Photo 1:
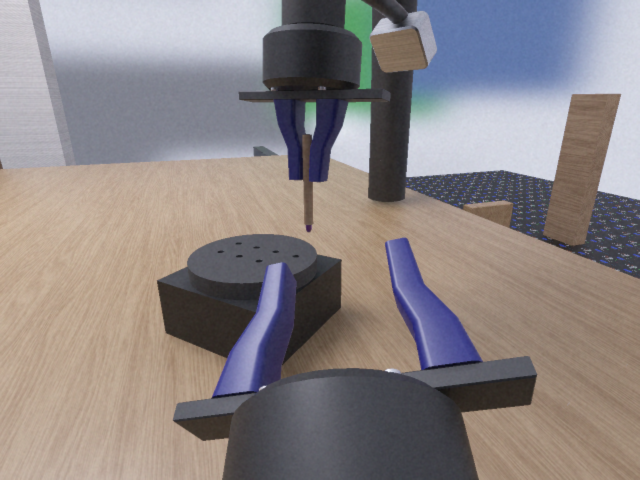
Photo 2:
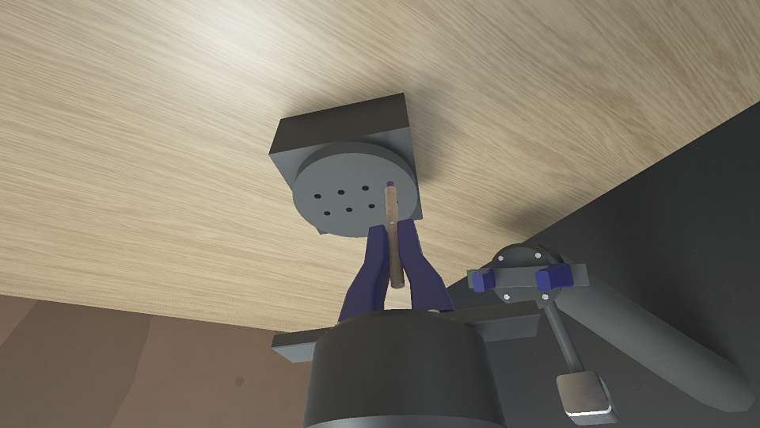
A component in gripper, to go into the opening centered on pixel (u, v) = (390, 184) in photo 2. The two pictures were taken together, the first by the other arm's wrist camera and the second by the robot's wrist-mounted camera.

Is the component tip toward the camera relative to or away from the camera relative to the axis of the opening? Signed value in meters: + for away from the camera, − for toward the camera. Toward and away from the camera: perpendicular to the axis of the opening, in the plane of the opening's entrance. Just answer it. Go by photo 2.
-0.016
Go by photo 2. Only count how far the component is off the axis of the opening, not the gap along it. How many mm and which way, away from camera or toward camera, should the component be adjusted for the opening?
16 mm away from the camera.
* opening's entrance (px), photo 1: (296, 256)
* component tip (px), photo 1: (308, 232)
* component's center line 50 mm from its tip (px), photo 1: (307, 165)
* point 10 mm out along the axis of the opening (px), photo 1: (295, 243)
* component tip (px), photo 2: (390, 182)
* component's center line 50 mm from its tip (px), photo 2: (395, 248)
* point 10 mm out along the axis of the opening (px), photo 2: (391, 194)
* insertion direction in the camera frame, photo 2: [-0.03, -0.77, 0.64]
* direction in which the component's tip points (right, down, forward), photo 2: [-0.03, -0.77, 0.64]
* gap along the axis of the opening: 0.014 m
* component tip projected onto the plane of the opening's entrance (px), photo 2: (388, 167)
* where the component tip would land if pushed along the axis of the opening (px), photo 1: (309, 249)
